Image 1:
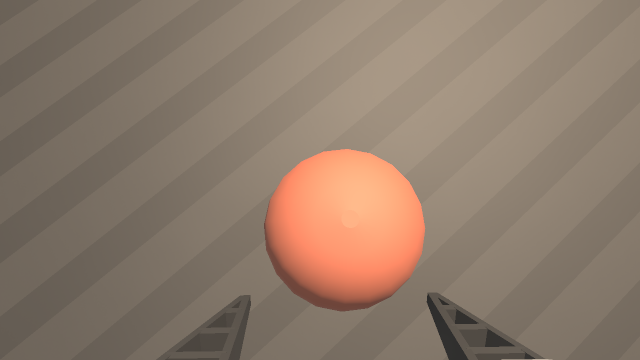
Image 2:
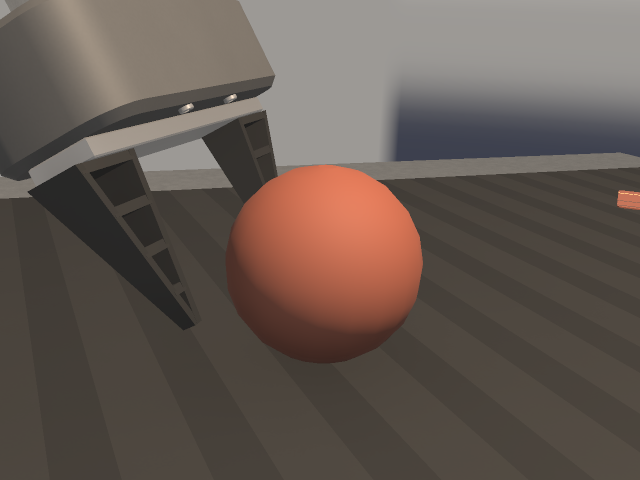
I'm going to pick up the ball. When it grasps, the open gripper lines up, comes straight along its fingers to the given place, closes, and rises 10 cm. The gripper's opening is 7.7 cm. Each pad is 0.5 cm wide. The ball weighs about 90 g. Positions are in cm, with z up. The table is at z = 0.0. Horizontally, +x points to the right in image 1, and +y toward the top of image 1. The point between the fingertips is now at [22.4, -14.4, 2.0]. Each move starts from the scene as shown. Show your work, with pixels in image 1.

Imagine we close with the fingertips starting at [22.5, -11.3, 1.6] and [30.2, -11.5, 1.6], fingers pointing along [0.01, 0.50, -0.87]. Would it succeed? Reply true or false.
Open fingertips: [341, 228] and [507, 232]
Their height above the table: 1.6 cm
Way in: a finger hits the ball at [347, 280].
Answer: false

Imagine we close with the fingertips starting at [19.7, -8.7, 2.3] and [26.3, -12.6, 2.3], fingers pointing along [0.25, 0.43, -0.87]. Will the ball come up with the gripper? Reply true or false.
Open fingertips: [280, 169] and [428, 256]
Their height above the table: 2.3 cm
Way in: clear.
The fingers overlap it by 4.6 cm from their tips.
Width at the pads: 6.5 cm
Once gripped, the pads press on it head-on.
Weight: about 90 g
Center of mass: [343, 228]
The pads can hold that.
Answer: true
